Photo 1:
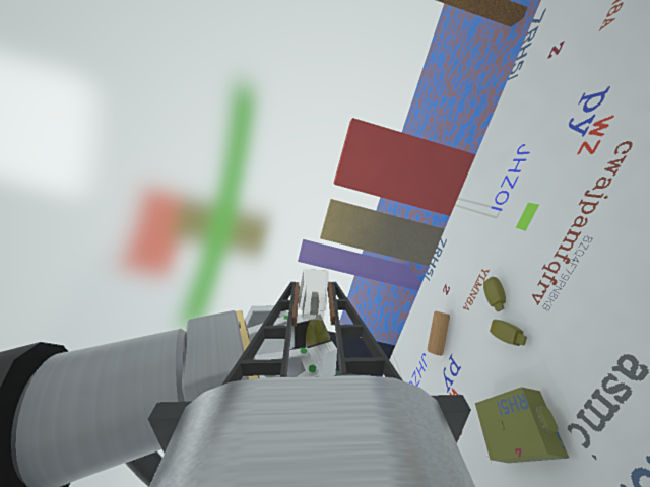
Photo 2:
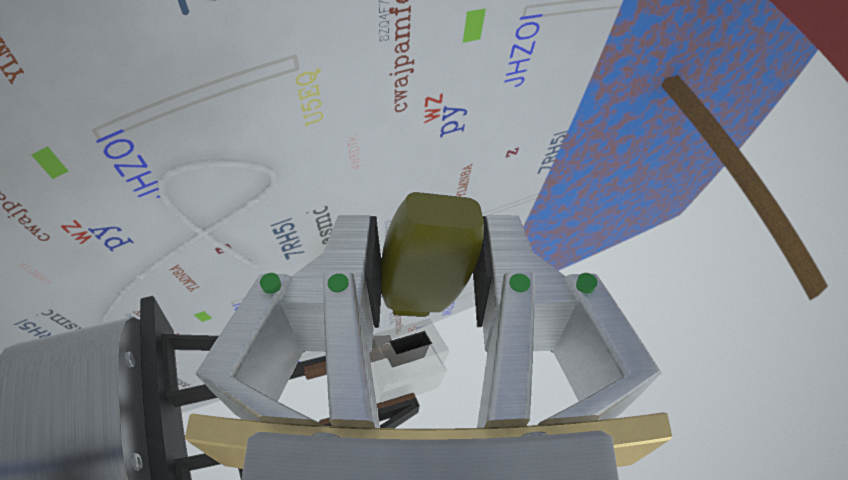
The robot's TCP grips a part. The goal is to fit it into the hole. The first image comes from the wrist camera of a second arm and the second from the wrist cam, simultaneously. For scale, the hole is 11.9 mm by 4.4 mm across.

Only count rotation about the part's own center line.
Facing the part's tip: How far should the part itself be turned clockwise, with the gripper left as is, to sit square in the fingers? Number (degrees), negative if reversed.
-3.8
